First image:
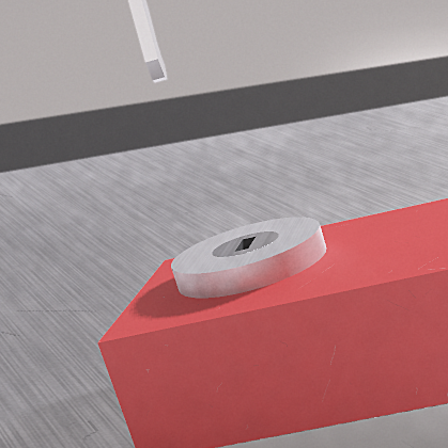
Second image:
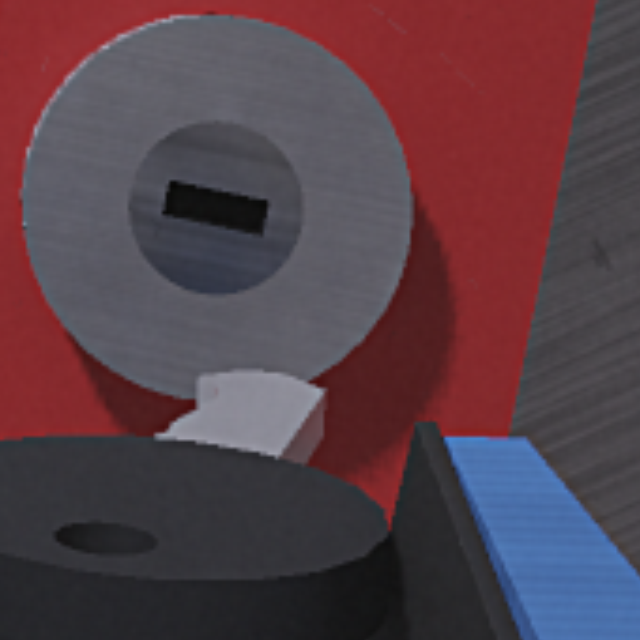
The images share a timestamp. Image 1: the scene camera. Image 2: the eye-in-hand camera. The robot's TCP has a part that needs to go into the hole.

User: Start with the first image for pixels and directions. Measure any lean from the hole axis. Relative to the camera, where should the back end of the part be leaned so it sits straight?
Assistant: Toward the camera
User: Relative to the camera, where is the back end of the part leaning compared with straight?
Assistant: Away from the camera
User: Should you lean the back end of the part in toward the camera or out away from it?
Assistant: toward
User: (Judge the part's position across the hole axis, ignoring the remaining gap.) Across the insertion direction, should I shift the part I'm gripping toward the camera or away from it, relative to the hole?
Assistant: I should shift it toward the camera.
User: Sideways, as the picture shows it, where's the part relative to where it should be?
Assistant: Too far left
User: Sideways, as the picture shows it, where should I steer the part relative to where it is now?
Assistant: Further right
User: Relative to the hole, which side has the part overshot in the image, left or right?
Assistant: Left
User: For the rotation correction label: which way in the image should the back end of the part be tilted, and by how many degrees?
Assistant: Left, 2°
